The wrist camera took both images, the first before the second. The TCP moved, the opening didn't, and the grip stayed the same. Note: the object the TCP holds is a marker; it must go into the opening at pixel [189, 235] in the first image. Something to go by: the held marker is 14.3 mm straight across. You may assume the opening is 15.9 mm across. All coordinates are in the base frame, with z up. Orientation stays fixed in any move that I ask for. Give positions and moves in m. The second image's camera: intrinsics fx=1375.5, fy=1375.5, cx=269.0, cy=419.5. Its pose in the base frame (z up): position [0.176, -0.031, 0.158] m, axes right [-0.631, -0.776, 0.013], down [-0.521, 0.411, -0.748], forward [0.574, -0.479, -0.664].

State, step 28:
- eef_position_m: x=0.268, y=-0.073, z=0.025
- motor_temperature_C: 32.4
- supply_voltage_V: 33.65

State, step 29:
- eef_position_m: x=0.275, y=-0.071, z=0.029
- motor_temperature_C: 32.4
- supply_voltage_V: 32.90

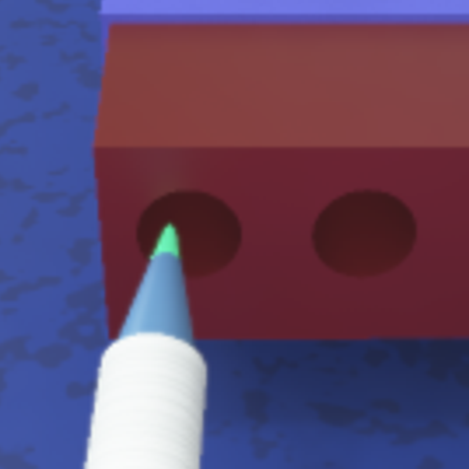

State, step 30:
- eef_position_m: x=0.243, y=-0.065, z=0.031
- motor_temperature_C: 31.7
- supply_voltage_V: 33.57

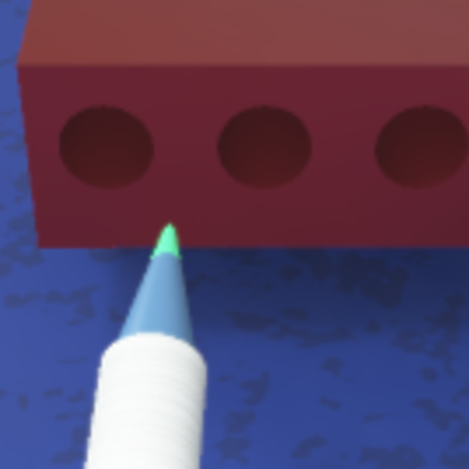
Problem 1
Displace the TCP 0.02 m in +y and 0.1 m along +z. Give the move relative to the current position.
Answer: x=0.000, y=0.020, z=0.100
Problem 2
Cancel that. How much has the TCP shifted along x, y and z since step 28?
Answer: x=-0.025, y=0.008, z=0.006
